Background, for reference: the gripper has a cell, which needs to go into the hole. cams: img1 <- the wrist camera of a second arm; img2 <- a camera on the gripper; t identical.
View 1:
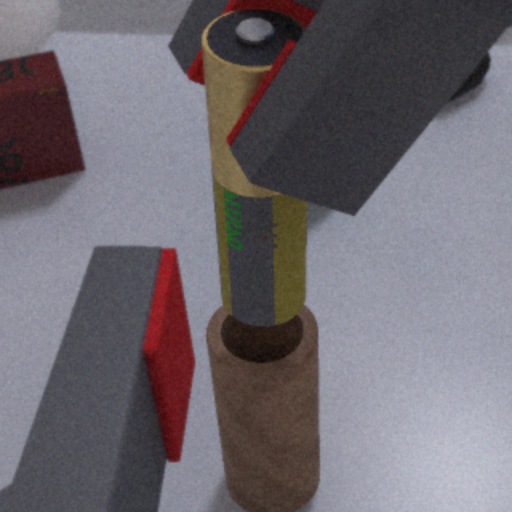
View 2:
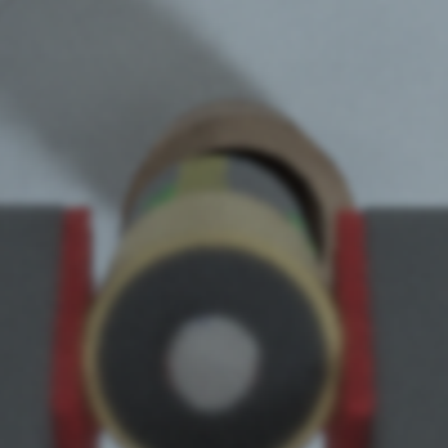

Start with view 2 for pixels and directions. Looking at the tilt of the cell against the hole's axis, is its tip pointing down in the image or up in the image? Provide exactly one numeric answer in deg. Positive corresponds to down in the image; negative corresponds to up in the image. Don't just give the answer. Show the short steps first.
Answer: Tip at (214,247)
50 mm back along its center line: (212,361)
If it were straight, that would be at (214,338)
The difference has a component of 22.8 px down in the image
At about 18.16 px/mm, that's 22.8 / 18.16 = 1.3 mm
Its rear end leans asin(1.3 / 50) = 1° that way, so its tip points up in the image
Final answer: -1

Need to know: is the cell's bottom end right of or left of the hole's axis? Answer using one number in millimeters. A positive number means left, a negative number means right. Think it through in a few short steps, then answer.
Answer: Tip at (214,247), hole at (239,233)
Gap along the axis ≈ 11.0 mm
Pushed straight in, it lands at (214,234)
Its miss has a component of 24.6 px left
Scale that way ≈ 11.96 px/mm
Offset = 24.6 / 11.96 = 2.1 mm
Final answer: +2.1
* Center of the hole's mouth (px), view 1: (262,330)
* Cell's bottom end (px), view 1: (263,296)
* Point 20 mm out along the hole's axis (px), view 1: (256,250)
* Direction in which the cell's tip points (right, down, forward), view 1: [-0.03, 0.62, 0.78]
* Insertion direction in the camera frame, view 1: [-0.01, 0.62, 0.79]
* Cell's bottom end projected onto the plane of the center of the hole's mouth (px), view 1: (266,338)

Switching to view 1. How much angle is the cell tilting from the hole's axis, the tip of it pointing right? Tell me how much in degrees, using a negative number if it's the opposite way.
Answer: -1

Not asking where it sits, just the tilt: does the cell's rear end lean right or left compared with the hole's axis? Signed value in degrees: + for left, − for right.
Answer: -1

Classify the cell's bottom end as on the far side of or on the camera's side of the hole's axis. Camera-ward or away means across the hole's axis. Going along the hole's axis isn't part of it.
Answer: Camera's side

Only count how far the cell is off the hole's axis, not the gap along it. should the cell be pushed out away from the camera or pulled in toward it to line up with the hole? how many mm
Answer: pushed out away from the camera, 1.9 mm
